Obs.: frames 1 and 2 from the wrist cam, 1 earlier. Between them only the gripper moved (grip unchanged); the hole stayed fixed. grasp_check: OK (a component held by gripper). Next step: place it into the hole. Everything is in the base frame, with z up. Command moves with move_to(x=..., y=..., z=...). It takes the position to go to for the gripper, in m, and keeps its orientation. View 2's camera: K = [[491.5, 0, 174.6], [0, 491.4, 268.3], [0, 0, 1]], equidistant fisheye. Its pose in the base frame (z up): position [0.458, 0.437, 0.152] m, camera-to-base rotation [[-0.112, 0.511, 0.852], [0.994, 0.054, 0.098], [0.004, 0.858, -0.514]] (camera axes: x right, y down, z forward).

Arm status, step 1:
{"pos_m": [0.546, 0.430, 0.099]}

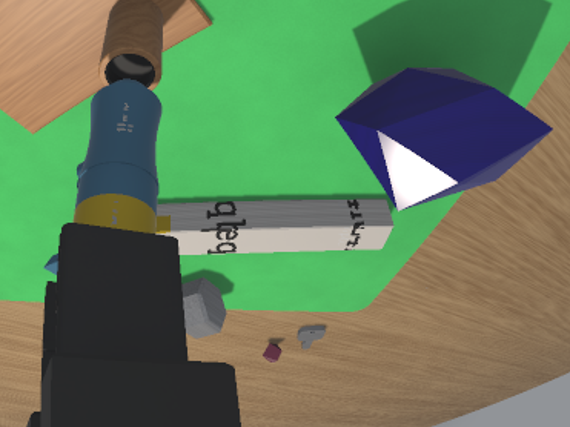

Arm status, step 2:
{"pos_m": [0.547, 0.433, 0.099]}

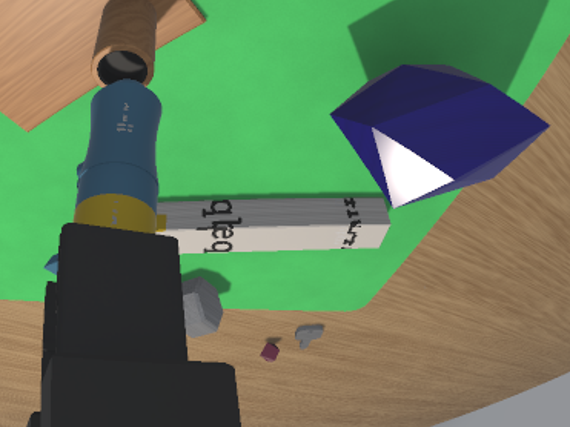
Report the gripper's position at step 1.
[0.546, 0.430, 0.099]
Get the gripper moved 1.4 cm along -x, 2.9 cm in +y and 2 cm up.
move_to(x=0.533, y=0.462, z=0.119)
